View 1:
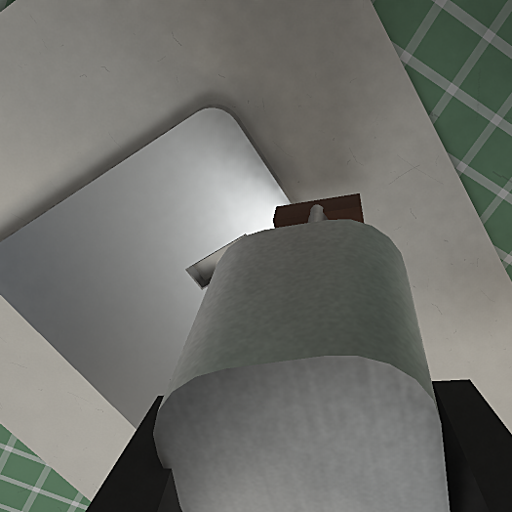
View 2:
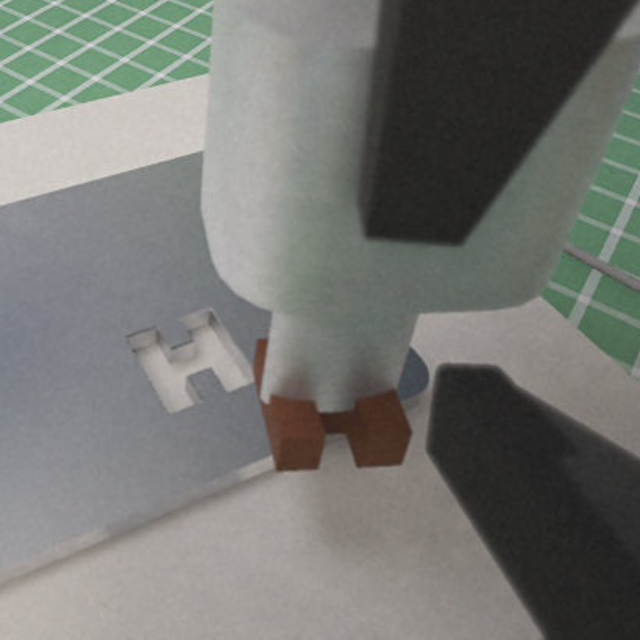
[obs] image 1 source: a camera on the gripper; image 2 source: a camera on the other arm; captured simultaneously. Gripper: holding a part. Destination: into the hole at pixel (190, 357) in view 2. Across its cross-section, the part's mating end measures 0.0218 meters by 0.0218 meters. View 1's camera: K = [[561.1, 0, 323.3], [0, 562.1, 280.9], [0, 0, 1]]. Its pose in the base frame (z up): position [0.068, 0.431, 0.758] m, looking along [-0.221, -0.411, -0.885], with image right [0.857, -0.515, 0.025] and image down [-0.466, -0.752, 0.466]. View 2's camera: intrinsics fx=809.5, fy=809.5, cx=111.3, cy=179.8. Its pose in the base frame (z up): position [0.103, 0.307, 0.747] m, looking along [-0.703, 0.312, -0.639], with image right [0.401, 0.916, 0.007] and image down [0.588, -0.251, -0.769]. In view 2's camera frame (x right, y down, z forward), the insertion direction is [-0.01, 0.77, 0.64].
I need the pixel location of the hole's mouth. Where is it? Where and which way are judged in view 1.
[236, 279]
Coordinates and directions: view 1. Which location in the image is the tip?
[325, 236]
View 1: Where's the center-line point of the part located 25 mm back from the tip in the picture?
[322, 282]
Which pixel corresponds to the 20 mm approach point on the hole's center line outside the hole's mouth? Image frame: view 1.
[228, 312]
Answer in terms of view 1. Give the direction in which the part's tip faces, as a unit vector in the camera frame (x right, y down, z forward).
[0.02, -0.49, 0.87]
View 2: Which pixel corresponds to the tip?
[322, 419]
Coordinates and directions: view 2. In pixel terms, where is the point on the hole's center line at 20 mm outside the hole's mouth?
[197, 298]
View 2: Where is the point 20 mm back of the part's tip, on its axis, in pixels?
[338, 344]
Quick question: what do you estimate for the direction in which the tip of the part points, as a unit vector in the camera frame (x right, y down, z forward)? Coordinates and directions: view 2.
[0.01, 0.80, 0.60]
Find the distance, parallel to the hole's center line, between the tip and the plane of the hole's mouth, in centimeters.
2.15 cm
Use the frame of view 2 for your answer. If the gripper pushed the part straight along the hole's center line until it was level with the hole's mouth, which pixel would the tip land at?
[303, 481]
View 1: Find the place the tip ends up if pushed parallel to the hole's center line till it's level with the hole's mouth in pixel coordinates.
[323, 208]
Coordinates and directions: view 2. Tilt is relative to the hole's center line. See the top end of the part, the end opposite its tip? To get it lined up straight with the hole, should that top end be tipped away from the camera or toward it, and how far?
Toward the camera, 2 degrees.
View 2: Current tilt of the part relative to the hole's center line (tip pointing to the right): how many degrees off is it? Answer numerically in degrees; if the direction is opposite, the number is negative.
2
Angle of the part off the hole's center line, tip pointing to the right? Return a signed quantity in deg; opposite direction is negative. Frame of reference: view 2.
2
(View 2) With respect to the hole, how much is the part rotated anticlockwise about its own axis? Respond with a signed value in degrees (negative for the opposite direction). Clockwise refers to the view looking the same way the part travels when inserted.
-21
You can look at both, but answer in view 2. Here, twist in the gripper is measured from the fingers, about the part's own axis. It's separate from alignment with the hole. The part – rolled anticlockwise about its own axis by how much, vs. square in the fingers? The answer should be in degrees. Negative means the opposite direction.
8
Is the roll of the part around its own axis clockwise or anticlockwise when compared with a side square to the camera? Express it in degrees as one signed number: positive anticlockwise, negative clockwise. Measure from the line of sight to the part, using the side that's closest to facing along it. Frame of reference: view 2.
24
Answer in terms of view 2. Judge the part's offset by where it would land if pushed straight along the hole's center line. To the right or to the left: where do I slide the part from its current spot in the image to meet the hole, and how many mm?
To the left, 27.9 mm
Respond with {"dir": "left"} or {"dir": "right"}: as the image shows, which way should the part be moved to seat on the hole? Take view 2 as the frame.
{"dir": "left"}
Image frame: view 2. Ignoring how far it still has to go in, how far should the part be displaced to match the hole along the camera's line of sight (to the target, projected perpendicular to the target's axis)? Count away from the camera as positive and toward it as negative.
+23.8 mm
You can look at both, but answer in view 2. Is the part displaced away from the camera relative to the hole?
No
